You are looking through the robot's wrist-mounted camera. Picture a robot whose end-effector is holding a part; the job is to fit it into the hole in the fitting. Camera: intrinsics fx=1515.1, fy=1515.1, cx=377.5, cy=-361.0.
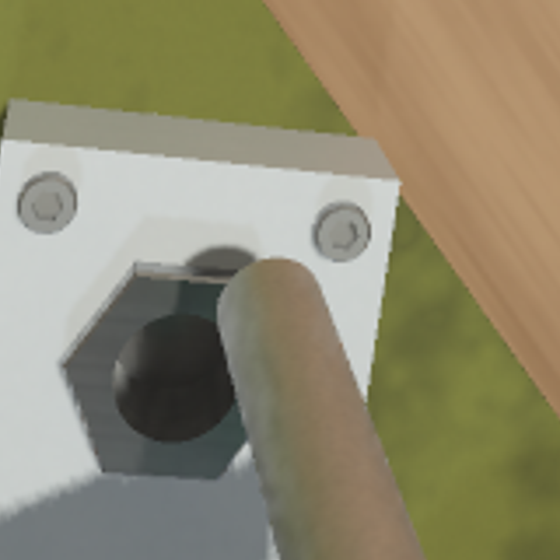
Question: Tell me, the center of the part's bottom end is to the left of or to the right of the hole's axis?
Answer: Right
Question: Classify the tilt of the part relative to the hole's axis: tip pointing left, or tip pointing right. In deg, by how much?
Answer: 2 deg left
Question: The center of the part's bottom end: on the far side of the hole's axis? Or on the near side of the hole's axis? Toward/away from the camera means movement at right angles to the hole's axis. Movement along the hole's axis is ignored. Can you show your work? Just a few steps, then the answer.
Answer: Tip at x=269, y=307, hole at x=177, y=378
Gap along the axis ≈ 14.5 mm
Pushed straight in, it lands at x=253, y=247
Its miss has a component of 106.6 px to the near side
Scale that way ≈ 9.89 px/mm
Offset = 106.6 / 9.89 = 10.8 mm
=> Near side
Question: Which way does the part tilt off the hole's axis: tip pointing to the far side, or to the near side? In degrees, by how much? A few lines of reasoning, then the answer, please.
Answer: If it were straight, the part would be seen about 24° from end-on
It's seen about 34° from end-on
Its back end leans 34 - 24 = 10° to the far side, so its tip points to the near side
=> 10 deg to the near side
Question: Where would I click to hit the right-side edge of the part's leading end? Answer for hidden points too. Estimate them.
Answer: x=321, y=292
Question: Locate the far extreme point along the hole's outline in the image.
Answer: x=189, y=440
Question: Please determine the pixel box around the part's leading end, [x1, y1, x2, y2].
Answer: [216, 257, 321, 356]
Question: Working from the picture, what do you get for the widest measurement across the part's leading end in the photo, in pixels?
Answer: 110
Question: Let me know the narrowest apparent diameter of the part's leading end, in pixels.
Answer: 93
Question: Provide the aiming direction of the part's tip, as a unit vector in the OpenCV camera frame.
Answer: [-0.25, -0.15, 0.96]
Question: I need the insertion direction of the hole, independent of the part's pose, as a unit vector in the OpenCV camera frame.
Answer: [-0.18, 0.02, 0.98]
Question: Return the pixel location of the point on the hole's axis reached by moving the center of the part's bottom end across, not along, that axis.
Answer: x=186, y=452
